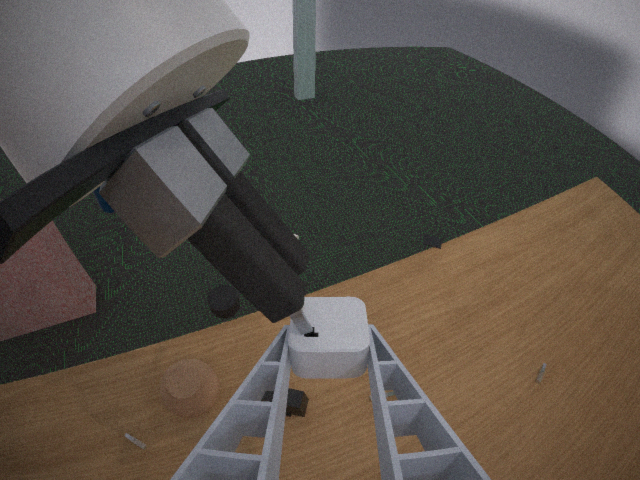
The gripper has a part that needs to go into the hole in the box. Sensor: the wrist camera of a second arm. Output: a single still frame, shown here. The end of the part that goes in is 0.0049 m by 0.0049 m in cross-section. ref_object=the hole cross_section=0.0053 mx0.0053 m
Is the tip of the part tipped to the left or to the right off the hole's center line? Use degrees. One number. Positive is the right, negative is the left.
21.6
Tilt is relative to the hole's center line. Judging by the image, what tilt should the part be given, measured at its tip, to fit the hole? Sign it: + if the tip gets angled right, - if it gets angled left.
-21.6°
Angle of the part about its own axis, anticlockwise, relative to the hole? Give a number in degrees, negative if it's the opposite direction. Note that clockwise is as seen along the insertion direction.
0.4
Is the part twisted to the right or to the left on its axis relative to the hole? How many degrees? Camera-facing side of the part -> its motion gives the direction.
right, 0.4°
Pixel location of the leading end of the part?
[307, 329]
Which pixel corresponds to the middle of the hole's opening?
[311, 331]
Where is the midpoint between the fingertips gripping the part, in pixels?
[291, 284]
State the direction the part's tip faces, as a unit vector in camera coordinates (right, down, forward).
[0.37, 0.83, 0.41]
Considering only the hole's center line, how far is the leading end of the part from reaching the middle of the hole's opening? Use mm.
1 mm
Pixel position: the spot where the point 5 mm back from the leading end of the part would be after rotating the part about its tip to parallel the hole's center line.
[306, 319]
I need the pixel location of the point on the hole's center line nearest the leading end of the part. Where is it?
[311, 329]
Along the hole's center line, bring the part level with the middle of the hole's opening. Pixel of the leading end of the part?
[307, 331]
